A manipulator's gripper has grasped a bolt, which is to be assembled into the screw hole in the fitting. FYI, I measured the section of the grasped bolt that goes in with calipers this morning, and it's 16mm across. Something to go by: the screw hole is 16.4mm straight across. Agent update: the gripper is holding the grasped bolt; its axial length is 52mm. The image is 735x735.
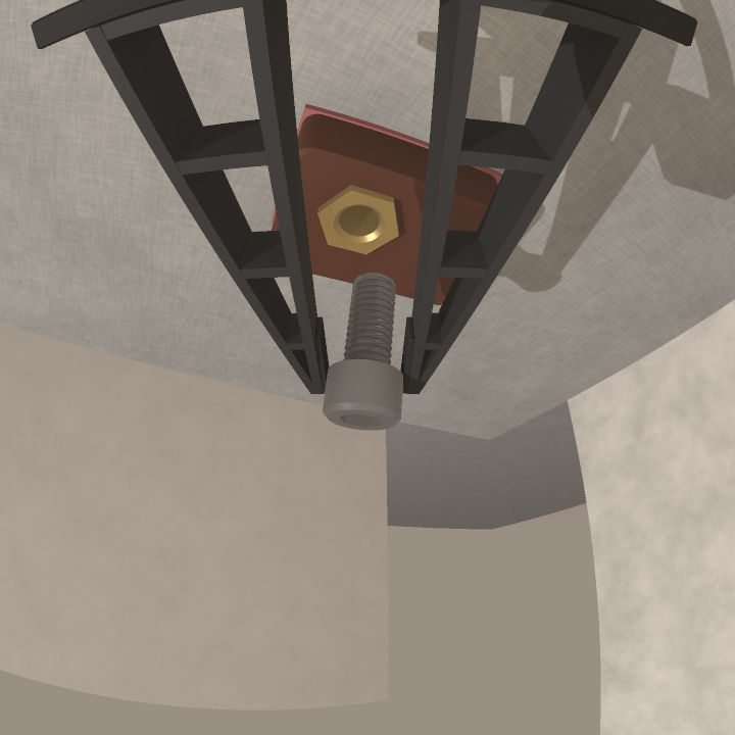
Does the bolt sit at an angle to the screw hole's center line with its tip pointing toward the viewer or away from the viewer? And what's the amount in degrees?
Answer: 6° toward

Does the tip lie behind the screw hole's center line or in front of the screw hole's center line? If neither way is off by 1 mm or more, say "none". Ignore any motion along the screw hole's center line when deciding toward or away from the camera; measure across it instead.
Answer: Behind

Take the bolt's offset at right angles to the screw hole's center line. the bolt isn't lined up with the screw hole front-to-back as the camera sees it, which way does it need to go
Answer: forward, toward the camera

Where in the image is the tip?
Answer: x=374, y=284

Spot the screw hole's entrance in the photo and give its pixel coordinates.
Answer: x=359, y=224

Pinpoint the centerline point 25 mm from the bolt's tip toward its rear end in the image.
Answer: x=368, y=345

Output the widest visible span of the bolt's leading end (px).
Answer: 39

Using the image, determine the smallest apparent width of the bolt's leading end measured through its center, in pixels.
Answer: 23

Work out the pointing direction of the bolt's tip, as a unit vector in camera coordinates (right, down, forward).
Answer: [0.09, -0.91, 0.40]

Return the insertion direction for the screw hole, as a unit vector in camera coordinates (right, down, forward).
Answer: [0.00, -0.86, 0.51]

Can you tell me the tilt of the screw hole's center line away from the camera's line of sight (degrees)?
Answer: 40

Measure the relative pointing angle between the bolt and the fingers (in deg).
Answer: 101

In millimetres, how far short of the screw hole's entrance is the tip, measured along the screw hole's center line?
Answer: 27.7 mm

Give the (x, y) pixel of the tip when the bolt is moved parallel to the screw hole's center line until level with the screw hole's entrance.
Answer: x=373, y=234

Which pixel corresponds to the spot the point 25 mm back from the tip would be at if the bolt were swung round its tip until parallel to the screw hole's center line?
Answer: x=375, y=341
